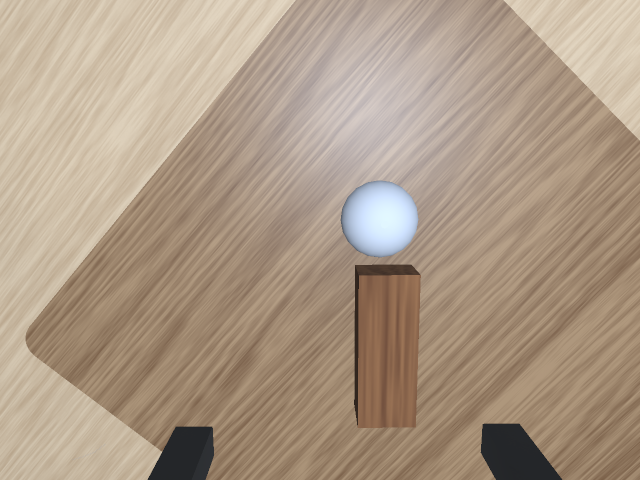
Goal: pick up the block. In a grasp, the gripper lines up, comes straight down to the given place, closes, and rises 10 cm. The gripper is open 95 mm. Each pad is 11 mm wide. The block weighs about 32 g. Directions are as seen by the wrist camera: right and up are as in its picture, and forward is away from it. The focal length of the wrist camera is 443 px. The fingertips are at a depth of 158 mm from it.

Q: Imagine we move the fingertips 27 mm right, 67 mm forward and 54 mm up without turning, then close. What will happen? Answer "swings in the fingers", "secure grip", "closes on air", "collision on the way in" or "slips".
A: secure grip
